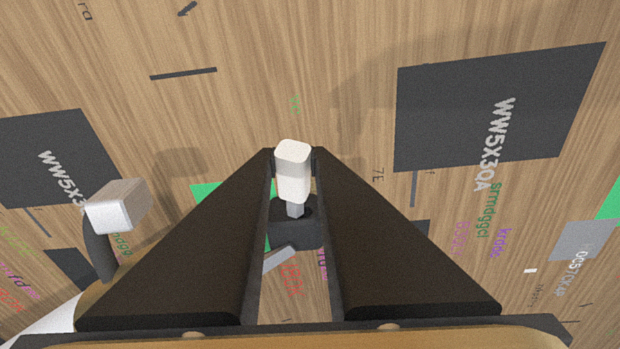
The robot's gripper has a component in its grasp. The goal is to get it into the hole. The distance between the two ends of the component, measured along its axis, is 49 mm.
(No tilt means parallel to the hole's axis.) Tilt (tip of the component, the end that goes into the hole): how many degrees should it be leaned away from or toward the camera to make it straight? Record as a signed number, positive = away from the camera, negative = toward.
-18°
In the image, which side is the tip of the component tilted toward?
Left
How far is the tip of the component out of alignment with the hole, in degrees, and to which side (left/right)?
4 degrees, left
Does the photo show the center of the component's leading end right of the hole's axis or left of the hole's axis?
left
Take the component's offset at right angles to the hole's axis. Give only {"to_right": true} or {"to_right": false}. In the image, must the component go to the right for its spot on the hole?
{"to_right": true}
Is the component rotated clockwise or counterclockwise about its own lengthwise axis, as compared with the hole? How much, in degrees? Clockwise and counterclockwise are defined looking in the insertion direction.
21° clockwise
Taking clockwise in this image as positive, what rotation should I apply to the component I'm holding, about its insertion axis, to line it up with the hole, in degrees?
-21°
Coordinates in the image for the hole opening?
x=303, y=211
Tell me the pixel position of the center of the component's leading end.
x=295, y=211
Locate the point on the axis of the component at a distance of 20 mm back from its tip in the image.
x=294, y=189
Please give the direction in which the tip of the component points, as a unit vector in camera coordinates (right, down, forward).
[0.00, 0.67, 0.74]
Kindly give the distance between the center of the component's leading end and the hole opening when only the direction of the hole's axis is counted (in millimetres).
3.8
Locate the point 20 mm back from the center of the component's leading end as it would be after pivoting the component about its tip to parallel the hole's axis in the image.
x=290, y=181
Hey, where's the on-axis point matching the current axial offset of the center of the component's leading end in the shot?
x=302, y=206
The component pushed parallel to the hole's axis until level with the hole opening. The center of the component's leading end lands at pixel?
x=295, y=216
